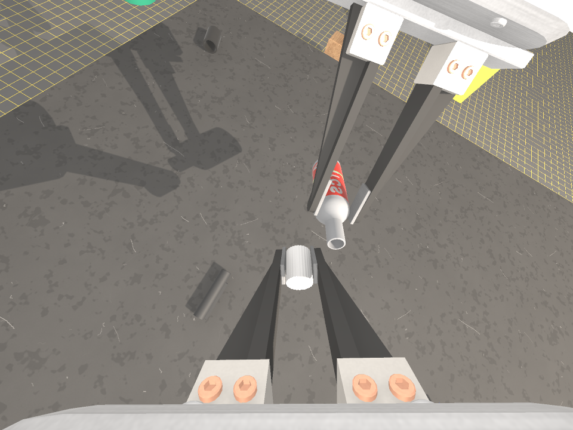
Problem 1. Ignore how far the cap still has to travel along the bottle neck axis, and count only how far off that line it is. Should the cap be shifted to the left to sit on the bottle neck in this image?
No

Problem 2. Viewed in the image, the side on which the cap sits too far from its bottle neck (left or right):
Left

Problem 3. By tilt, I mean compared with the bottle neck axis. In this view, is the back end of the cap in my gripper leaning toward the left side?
No

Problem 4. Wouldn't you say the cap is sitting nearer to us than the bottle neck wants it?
No

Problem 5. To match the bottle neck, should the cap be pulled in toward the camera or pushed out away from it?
Pulled in

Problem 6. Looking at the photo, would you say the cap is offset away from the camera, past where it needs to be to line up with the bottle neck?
Yes
